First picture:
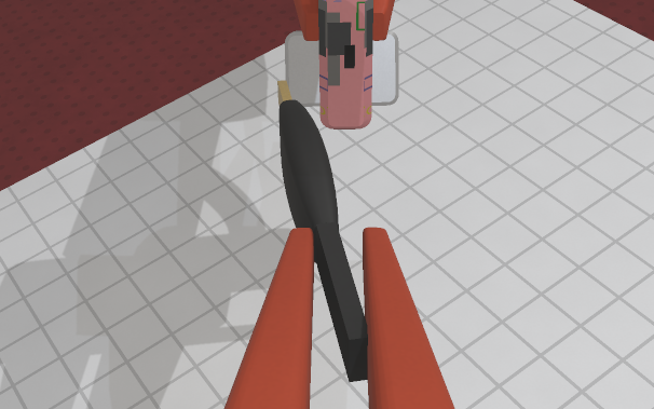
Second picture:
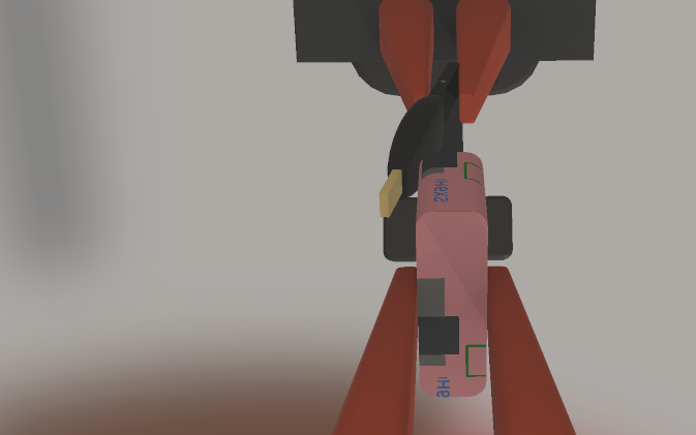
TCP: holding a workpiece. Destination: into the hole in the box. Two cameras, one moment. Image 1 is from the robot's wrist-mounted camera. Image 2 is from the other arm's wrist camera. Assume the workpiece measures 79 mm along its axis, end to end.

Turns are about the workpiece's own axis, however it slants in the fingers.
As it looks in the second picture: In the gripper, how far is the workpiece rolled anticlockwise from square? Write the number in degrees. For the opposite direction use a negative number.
0
